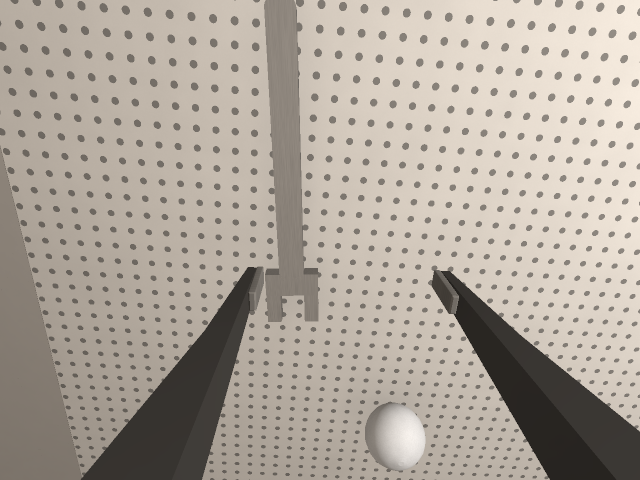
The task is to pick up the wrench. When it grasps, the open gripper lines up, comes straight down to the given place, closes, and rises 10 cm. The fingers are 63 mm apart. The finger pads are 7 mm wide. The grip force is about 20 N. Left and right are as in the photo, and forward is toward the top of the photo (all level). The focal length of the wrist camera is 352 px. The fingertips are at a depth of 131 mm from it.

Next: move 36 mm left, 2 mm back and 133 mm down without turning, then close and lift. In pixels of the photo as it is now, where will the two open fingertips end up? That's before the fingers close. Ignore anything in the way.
(239, 191) and (326, 193)

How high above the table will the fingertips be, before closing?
18 mm

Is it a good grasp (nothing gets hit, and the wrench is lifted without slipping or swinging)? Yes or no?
No
